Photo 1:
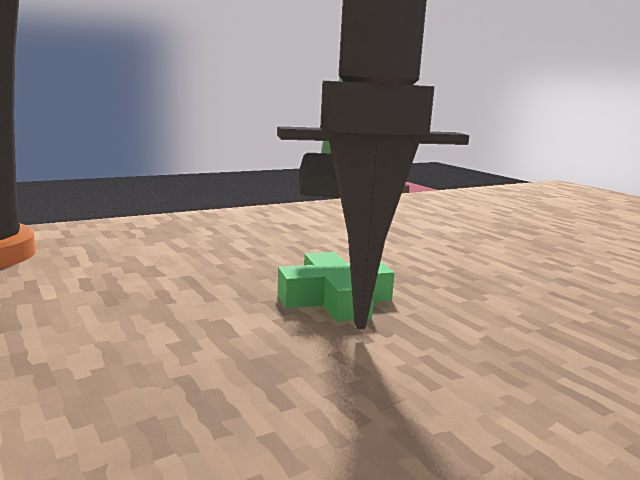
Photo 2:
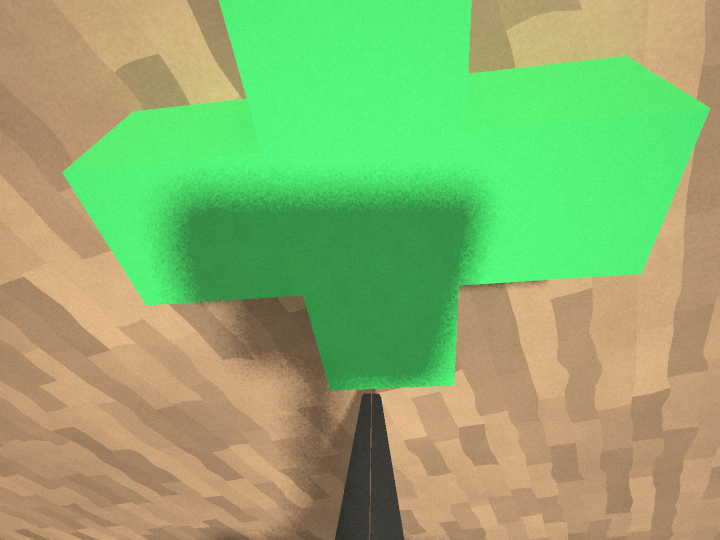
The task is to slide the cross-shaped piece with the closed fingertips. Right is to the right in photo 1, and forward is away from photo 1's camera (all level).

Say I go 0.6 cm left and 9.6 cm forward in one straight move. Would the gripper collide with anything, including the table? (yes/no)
yes
